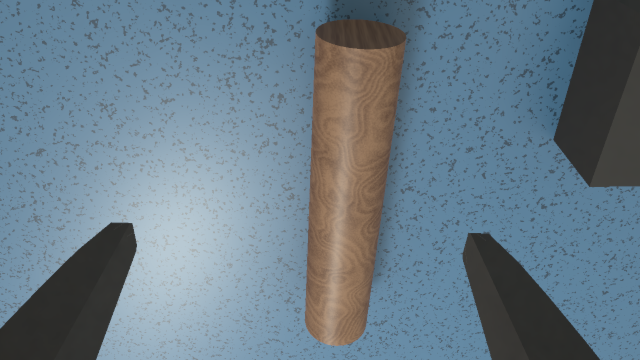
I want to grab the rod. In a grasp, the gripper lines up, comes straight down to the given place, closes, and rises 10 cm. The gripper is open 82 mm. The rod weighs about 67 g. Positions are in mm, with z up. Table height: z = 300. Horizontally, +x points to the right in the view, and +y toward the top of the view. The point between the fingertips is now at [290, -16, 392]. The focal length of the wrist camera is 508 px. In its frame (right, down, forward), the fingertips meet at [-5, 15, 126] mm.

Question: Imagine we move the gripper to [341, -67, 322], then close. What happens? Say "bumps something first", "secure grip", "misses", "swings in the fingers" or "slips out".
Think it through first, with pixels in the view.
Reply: Open fingertips: [332, 217] and [526, 223]
Their height above the table: 22 mm
Way in: a finger hits the rod at [333, 222].
Answer: bumps something first
